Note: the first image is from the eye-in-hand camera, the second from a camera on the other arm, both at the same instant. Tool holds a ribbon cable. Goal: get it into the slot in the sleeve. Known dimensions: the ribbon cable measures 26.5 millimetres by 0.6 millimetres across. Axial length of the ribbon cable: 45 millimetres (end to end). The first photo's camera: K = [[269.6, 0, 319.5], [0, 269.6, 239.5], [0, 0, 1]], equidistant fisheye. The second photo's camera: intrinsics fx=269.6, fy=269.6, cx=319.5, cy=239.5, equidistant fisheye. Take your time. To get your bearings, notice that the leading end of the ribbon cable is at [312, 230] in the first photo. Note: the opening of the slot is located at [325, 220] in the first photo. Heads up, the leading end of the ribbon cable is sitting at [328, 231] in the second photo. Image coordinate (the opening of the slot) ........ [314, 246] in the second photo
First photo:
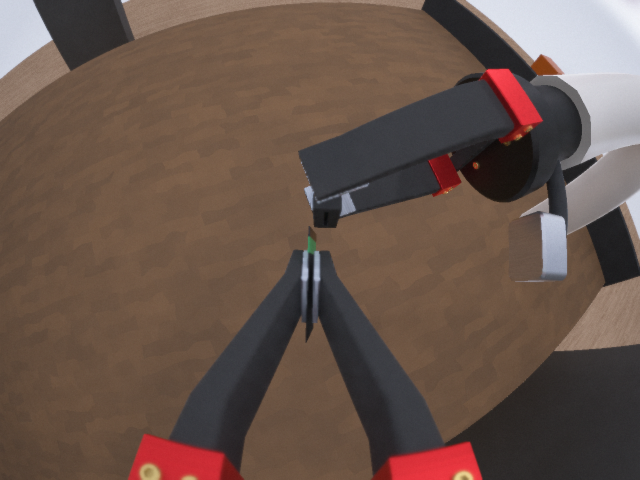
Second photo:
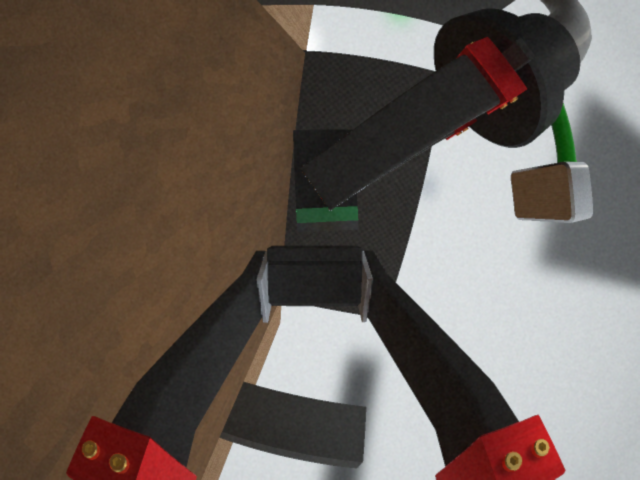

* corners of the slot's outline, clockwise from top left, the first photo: [324, 212], [328, 212], [326, 226], [323, 226]
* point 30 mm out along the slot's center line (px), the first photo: [324, 286]
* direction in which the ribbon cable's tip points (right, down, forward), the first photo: [0.03, -0.99, 0.10]
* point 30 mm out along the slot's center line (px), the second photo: [315, 173]
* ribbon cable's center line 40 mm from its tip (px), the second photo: [323, 139]
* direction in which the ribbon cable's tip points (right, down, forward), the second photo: [0.05, 1.00, 0.06]
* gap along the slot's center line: 6.2 mm
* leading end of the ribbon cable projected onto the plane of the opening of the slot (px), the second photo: [328, 245]
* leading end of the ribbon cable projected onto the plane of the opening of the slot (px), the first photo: [313, 216]
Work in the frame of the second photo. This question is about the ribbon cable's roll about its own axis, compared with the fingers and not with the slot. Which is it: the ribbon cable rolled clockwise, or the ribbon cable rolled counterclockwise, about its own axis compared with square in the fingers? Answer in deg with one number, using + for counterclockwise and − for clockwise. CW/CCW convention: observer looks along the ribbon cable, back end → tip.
6.4
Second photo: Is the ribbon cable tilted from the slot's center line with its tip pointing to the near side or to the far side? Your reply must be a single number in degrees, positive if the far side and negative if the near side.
0.0
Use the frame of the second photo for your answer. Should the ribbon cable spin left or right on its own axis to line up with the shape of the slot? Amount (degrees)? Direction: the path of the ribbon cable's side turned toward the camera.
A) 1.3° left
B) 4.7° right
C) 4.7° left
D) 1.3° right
C
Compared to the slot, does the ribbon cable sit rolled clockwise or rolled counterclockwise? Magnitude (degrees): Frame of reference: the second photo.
counterclockwise, 4.7°
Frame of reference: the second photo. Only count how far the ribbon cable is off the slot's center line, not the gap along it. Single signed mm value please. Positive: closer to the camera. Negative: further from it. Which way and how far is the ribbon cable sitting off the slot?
-5.7
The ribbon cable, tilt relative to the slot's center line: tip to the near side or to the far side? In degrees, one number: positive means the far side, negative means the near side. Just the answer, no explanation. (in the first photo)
-3.1
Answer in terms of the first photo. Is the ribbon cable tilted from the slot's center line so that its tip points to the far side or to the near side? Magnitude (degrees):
near side, 3.1°
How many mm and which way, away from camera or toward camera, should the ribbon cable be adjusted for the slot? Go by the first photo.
5.8 mm away from the camera.
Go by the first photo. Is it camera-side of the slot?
Yes.
